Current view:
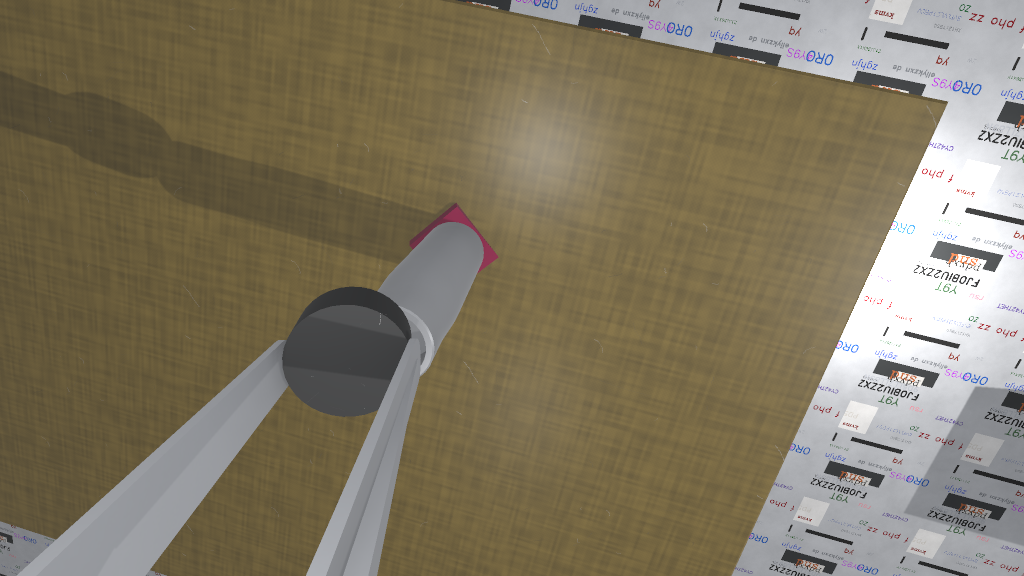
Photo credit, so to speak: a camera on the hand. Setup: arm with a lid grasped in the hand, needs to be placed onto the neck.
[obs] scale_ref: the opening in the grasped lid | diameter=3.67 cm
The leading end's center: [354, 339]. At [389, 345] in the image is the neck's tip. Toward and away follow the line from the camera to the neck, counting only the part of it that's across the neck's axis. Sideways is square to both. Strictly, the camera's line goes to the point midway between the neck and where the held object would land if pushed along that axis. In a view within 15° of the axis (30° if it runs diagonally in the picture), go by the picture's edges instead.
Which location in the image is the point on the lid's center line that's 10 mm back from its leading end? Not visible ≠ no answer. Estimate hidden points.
[351, 351]

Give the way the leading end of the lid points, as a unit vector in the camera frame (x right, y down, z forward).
[-0.19, -0.31, 0.93]

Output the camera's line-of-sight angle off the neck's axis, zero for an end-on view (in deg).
33.2

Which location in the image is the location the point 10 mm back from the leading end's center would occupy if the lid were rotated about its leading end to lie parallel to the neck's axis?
[343, 352]

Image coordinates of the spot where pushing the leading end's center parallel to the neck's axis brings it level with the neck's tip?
[370, 320]

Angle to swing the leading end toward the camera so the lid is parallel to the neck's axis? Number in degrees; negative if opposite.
11.9

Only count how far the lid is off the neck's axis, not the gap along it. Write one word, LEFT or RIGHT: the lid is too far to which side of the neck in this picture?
LEFT

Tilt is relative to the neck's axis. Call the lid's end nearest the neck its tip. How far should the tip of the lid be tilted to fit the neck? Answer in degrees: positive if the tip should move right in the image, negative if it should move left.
+10.9°

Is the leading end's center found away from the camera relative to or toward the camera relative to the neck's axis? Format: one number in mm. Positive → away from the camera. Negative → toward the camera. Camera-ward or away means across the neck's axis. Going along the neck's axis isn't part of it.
-4

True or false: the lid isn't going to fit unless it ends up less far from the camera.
False
